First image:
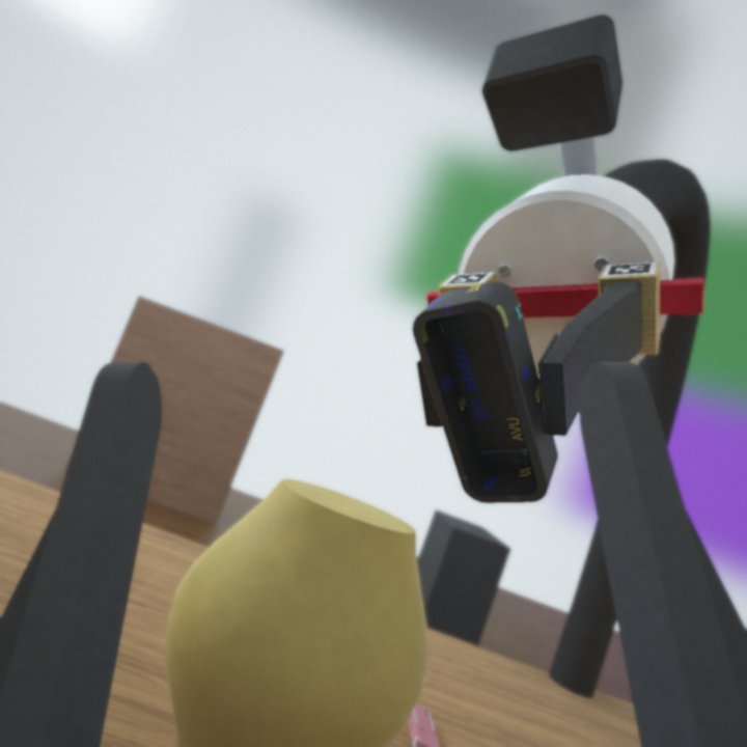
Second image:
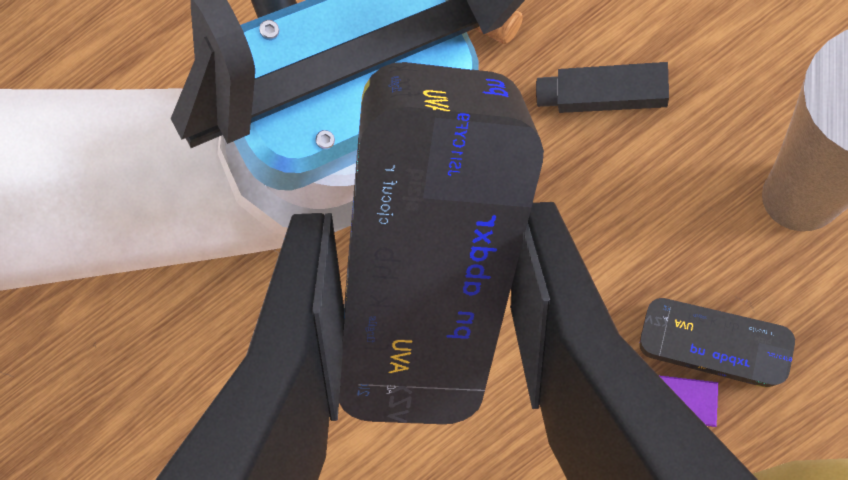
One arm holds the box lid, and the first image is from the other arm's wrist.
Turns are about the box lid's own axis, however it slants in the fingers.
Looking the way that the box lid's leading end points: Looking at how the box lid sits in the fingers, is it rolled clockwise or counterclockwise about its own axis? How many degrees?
clockwise, 9 deg
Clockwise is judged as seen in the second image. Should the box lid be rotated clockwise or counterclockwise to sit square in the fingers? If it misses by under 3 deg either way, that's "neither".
counterclockwise
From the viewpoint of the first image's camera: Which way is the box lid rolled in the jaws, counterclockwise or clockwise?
counterclockwise
